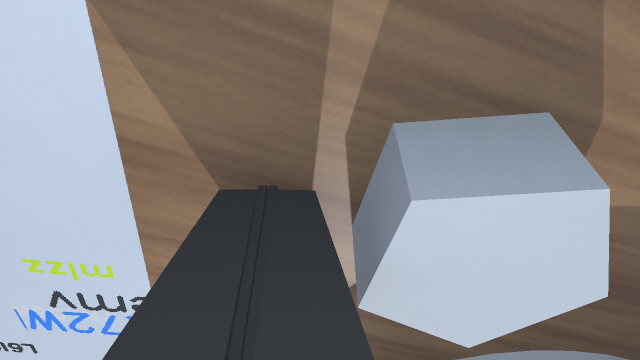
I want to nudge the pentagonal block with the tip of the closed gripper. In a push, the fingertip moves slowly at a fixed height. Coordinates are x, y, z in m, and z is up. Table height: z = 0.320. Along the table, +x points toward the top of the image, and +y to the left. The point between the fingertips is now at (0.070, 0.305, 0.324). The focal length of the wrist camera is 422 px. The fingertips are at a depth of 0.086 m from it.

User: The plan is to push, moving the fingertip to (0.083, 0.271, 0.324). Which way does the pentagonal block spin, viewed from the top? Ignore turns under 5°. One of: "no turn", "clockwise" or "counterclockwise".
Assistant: clockwise

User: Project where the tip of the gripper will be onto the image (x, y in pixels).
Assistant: (452, 159)

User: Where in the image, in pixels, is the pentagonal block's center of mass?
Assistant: (471, 232)
